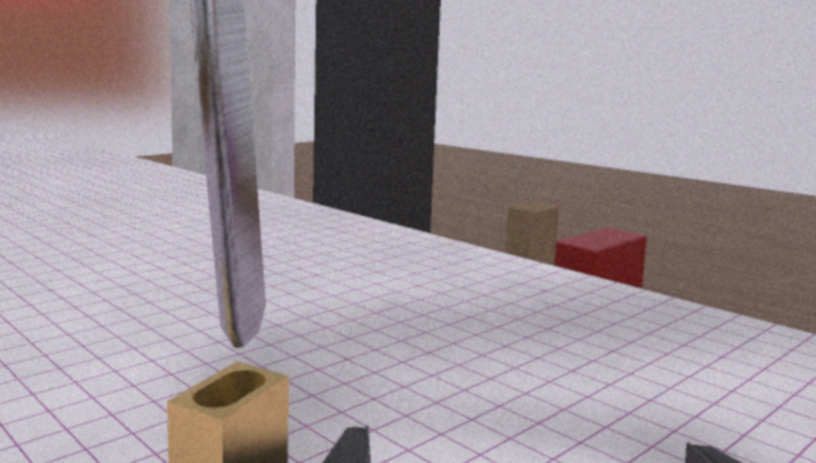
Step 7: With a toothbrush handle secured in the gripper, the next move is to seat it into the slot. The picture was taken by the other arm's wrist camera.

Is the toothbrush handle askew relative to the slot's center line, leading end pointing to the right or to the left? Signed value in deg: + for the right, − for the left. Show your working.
Leading end at (245, 338)
30 mm back along its center line: (229, 143)
If it were straight, that would be at (245, 138)
The difference has a component of 15.7 px to the left
At about 7.17 px/mm, that's 15.7 / 7.17 = 2.2 mm
Its back end leans asin(2.2 / 30) = 4° that way, so its leading end points to the right
Answer: 4
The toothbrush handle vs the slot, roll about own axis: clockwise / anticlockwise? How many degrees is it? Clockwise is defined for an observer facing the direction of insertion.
7° anticlockwise
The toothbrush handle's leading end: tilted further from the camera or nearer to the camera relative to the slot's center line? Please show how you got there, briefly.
If it were straight, the toothbrush handle would be seen about 68° from end-on
It's seen about 62° from end-on
Its back end leans 68 - 62 = 6° nearer to the camera, so its leading end points further from the camera
Answer: Further
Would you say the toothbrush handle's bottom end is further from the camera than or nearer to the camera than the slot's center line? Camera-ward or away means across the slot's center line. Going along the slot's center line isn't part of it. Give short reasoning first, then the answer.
Leading end at (245, 338), slot at (230, 388)
Gap along the axis ≈ 7.5 mm
Pushed straight in, it lands at (245, 385)
Its miss has a component of 2.3 px further from the camera
Scale that way ≈ 2.98 px/mm
Offset = 2.3 / 2.98 = 0.8 mm
Answer: Further
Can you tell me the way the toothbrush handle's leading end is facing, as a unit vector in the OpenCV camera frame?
[0.05, 0.96, 0.29]
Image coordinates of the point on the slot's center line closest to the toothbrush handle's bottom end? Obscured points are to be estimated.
(229, 340)
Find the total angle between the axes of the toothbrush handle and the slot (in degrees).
7
